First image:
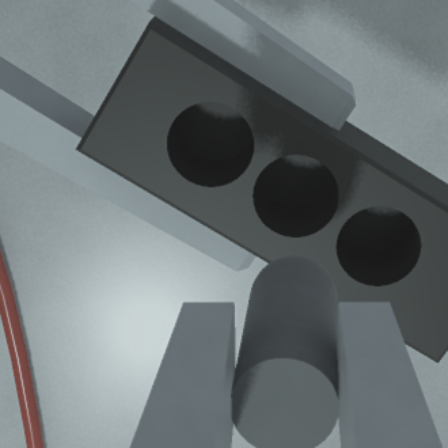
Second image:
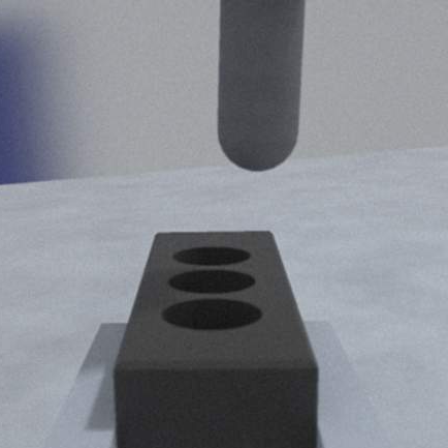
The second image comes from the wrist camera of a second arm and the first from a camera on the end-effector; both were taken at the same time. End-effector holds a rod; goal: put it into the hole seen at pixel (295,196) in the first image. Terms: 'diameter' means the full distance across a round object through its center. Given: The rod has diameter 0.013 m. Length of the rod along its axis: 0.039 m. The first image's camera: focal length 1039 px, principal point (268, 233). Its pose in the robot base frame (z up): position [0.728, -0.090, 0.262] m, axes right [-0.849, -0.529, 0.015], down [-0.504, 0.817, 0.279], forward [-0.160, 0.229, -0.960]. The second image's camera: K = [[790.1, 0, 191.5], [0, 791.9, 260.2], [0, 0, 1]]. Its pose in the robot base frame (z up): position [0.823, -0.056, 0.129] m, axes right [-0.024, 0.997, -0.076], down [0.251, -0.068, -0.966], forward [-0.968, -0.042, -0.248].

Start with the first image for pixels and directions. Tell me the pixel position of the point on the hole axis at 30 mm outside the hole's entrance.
(297, 259)
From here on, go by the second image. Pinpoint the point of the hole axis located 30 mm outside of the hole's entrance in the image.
(209, 91)
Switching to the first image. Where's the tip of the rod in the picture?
(295, 283)
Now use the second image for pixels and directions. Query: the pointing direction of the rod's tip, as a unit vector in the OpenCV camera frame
[-0.01, 0.96, 0.28]
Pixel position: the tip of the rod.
(256, 170)
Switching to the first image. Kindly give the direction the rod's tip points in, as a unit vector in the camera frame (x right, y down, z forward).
[0.06, -0.34, 0.94]
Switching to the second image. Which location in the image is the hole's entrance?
(211, 281)
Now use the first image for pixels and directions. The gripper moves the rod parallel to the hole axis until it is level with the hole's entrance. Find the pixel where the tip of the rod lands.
(294, 245)
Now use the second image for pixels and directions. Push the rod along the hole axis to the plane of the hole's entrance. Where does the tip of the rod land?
(256, 273)
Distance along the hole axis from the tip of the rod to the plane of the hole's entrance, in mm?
17.2 mm
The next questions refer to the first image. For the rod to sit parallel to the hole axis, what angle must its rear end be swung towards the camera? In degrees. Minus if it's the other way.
1
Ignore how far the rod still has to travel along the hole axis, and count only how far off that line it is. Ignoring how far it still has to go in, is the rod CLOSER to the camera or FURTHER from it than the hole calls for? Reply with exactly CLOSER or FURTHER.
FURTHER
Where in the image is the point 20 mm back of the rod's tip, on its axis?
(290, 339)
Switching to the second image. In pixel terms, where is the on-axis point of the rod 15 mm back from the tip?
(259, 75)
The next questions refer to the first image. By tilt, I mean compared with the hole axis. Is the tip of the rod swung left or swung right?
It's swung right.
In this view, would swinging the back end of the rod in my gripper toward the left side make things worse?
Yes
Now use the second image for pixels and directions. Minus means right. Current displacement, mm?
-7.3 mm
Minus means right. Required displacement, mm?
7.3 mm
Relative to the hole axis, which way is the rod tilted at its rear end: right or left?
right
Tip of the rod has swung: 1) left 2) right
1
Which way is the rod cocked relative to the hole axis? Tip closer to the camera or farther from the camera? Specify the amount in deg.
2 deg farther
